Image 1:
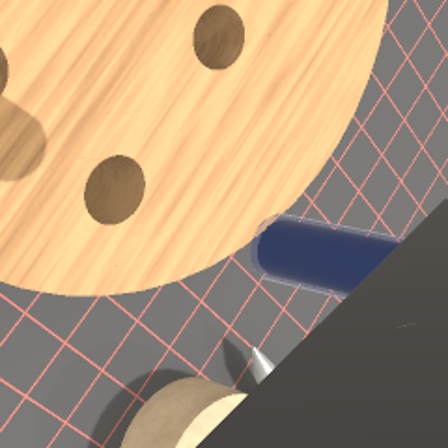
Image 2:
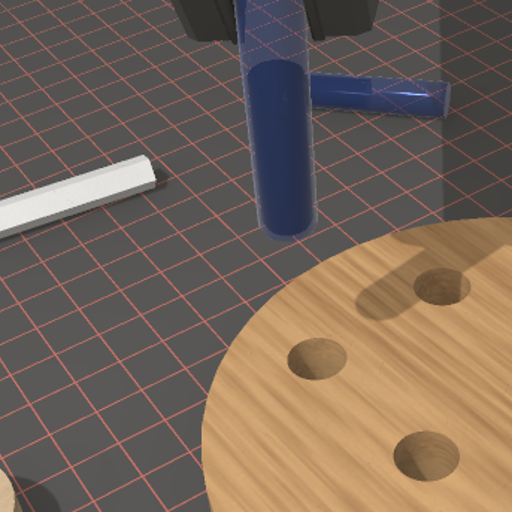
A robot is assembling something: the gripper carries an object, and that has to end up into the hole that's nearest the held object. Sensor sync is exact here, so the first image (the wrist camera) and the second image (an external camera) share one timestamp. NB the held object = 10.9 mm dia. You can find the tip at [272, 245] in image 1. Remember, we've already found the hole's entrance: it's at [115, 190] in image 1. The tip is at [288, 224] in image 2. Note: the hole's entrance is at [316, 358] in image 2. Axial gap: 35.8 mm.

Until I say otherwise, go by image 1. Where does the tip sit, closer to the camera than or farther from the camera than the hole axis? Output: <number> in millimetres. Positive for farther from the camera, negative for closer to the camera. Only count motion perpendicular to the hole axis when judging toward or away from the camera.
2.3
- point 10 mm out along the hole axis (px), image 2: [313, 323]

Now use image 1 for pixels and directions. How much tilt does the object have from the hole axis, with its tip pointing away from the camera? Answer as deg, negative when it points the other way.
-1.6
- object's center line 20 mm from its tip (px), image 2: [280, 134]

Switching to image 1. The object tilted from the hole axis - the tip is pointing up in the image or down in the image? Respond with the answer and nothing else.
down
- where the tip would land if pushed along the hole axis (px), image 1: [122, 204]
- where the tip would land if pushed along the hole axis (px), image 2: [302, 361]

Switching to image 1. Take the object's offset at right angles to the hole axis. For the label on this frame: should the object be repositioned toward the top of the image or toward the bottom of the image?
Top

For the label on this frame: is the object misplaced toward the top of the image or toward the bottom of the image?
Bottom
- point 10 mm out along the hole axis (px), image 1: [155, 200]

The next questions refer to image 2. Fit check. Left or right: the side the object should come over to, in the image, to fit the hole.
Right

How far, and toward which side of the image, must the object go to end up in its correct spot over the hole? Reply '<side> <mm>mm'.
right 3.0mm

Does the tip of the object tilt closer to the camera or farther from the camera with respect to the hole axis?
farther
